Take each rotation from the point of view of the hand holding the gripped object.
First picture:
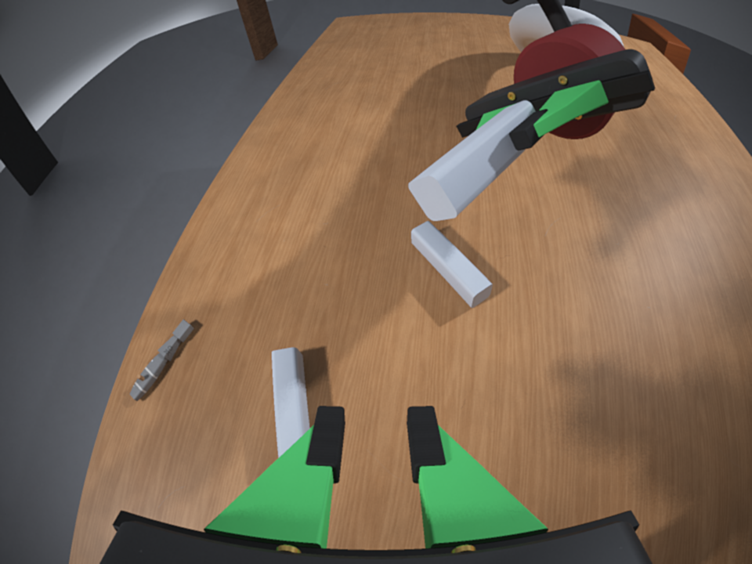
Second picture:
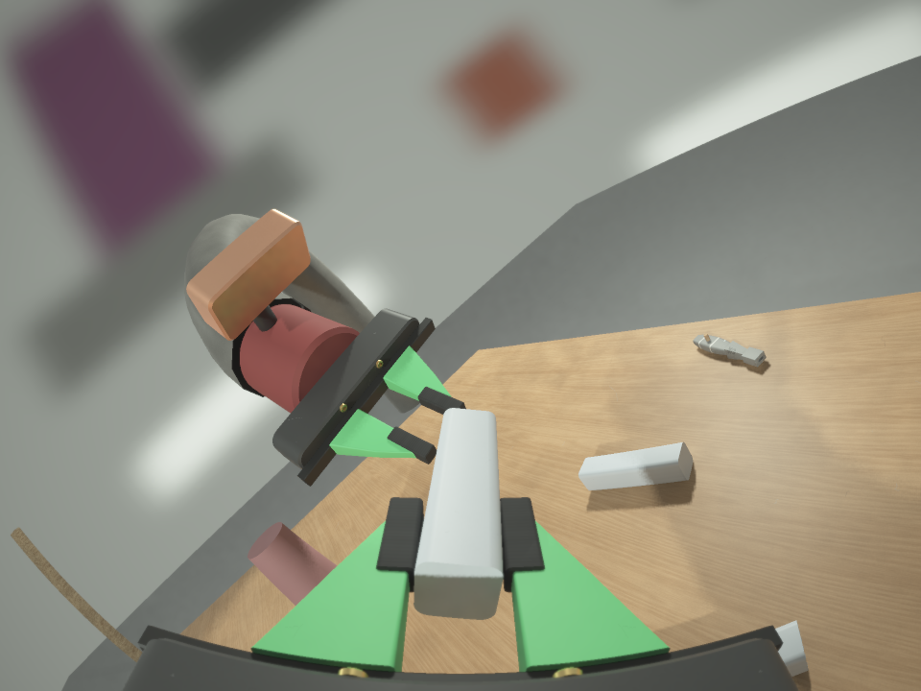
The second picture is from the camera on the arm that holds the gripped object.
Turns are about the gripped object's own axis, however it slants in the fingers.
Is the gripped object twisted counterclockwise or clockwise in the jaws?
clockwise
